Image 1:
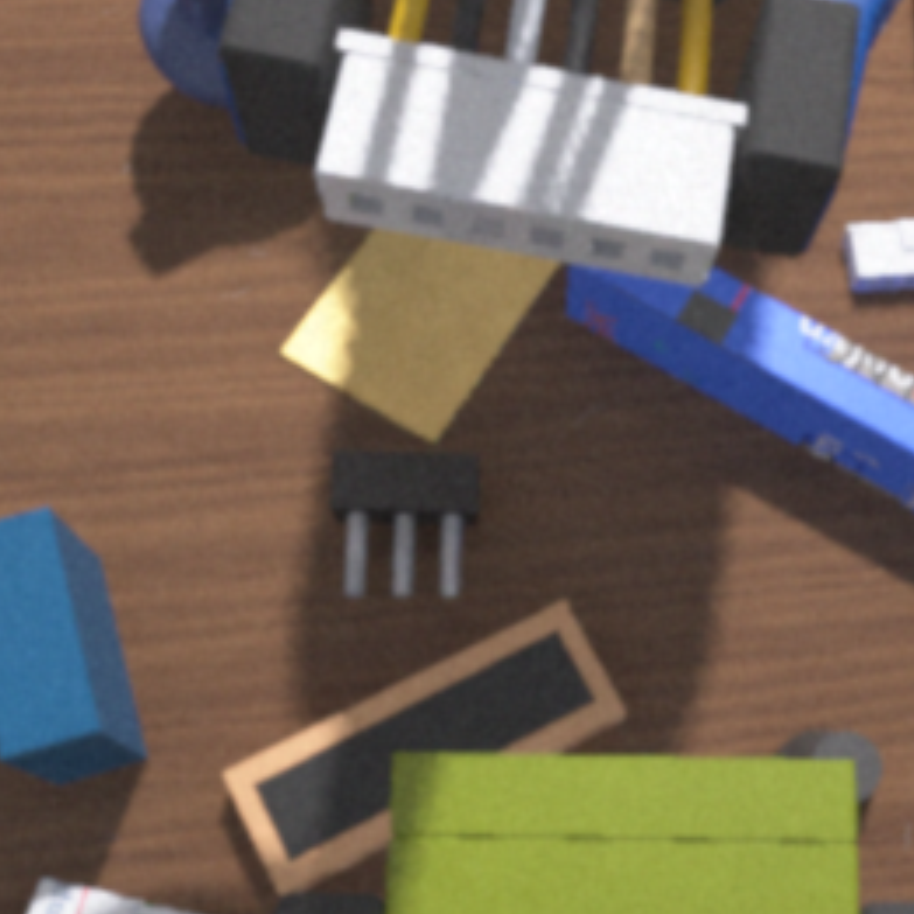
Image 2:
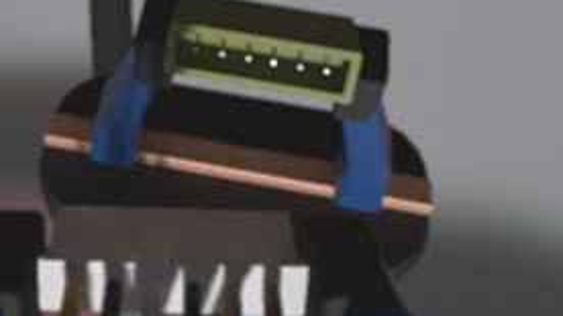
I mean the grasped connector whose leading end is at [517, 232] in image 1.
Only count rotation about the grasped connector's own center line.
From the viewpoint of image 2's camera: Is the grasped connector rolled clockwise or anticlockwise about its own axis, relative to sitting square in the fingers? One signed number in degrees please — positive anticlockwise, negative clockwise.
-1
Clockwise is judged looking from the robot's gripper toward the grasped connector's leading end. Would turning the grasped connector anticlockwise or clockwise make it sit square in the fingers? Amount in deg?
1° anticlockwise
